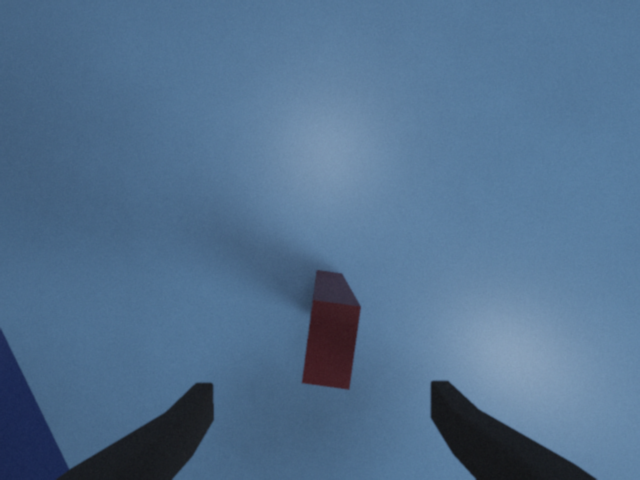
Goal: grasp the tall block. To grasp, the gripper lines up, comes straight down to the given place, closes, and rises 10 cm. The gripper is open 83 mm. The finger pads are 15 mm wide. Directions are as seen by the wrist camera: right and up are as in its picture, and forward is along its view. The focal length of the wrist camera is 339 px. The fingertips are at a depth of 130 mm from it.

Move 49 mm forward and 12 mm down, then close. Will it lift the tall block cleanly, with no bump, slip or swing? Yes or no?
No
